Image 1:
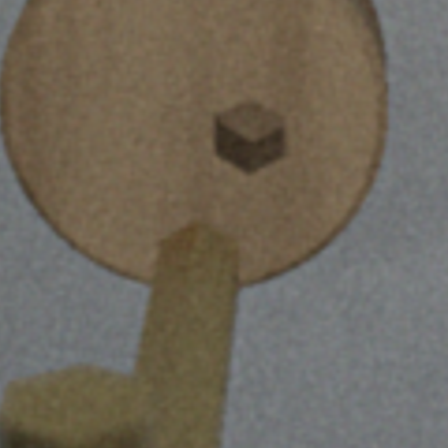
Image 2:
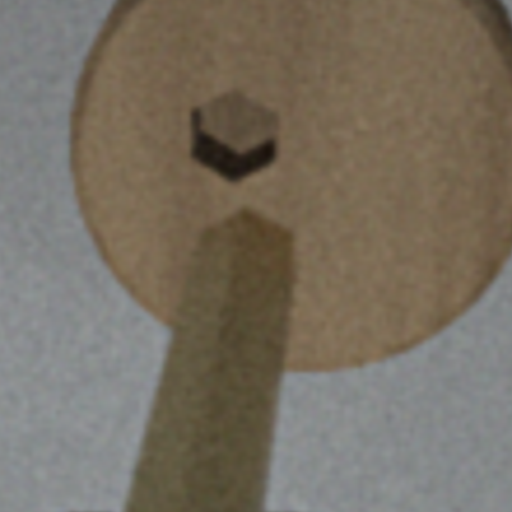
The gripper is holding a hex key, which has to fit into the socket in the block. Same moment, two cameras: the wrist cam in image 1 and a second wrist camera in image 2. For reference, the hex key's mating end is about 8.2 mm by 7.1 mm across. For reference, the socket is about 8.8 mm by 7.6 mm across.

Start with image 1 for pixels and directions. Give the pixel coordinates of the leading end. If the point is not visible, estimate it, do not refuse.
(200, 258)
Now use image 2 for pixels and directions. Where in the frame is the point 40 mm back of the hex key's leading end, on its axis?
(206, 462)
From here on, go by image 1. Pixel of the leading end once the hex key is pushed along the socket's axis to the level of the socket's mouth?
(220, 132)
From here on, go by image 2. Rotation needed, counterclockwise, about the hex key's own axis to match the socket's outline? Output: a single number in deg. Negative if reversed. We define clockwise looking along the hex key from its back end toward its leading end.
-3
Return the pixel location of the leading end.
(247, 256)
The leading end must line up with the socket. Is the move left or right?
Left
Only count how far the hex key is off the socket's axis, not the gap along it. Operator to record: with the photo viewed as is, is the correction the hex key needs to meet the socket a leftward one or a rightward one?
Leftward
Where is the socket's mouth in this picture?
(234, 136)
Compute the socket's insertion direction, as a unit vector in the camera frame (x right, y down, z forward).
[0.00, -0.35, 0.94]
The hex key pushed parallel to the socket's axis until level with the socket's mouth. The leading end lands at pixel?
(270, 140)
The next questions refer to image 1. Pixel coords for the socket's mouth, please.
(249, 136)
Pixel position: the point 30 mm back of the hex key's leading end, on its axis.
(176, 415)
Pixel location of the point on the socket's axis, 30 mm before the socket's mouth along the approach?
(236, 250)
